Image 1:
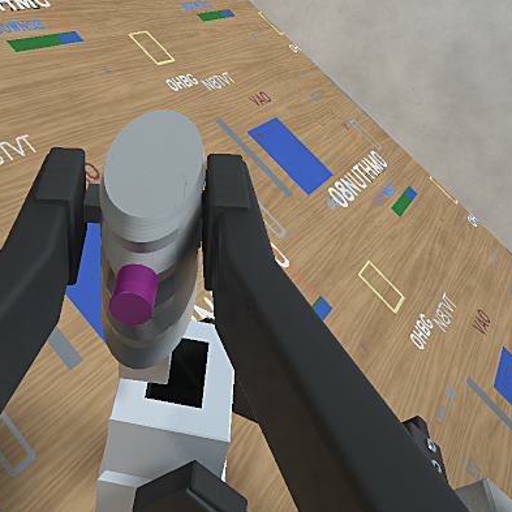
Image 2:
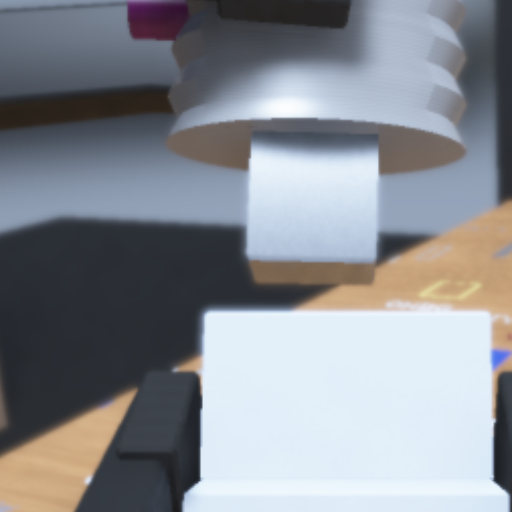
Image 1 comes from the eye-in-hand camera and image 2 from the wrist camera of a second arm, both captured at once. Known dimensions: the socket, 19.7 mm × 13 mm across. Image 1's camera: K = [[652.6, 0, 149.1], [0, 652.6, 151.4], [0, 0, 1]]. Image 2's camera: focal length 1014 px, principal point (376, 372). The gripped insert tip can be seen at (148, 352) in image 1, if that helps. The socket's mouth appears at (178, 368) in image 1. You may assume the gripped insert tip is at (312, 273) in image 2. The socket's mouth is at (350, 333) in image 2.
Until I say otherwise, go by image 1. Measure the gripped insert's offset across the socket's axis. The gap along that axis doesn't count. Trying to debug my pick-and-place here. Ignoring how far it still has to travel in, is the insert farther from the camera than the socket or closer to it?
Closer
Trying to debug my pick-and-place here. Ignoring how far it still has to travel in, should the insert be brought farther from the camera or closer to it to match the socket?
Farther
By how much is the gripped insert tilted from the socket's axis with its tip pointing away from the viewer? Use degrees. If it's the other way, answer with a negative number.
-1
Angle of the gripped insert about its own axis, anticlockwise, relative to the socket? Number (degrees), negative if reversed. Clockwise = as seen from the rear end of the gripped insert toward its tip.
+2
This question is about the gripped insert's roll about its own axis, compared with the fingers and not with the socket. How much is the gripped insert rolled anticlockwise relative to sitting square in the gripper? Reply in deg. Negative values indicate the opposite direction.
-6
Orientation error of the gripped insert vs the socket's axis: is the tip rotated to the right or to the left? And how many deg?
Right, 3°
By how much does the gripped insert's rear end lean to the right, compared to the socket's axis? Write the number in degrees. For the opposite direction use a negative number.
-3
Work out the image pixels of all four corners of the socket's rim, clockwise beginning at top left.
(157, 333), (209, 342), (201, 408), (144, 397)
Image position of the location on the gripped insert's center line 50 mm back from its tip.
(154, 160)
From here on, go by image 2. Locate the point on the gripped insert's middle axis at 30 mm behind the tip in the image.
(318, 73)
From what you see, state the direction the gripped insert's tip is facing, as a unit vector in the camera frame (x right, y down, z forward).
[-0.02, 0.98, -0.21]
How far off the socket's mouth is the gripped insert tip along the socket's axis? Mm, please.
10 mm
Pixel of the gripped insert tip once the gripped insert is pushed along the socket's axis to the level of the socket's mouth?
(311, 343)
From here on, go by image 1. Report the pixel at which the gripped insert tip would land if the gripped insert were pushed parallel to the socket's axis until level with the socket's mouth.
(145, 381)
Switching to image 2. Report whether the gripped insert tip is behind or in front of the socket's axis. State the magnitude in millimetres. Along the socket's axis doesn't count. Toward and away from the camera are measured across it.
Behind, 7 mm
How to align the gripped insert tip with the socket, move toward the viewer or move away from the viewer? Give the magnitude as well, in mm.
Toward, 7 mm
